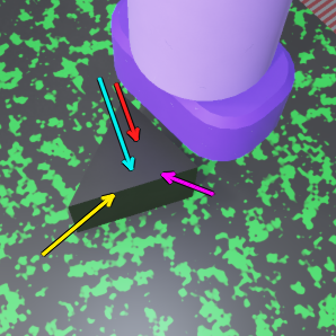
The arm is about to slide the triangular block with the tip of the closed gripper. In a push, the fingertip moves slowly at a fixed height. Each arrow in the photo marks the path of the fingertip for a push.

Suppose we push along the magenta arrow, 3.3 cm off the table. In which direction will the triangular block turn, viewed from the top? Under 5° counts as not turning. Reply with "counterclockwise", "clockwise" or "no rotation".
counterclockwise
